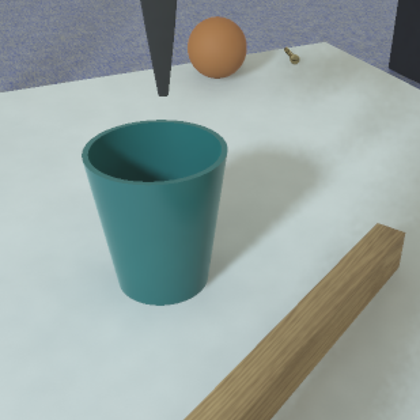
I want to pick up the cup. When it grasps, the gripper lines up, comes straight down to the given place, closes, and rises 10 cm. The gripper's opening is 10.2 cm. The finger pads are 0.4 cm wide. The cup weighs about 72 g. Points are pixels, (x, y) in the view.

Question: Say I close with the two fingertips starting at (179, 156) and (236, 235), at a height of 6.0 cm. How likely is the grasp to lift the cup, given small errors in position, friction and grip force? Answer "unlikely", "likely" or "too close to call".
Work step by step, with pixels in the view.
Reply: Way in: clear.
The fingers overlap it by 3.2 cm from their tips.
They meet a corner or a slope.
That's too steep for friction to hold.
Answer: unlikely
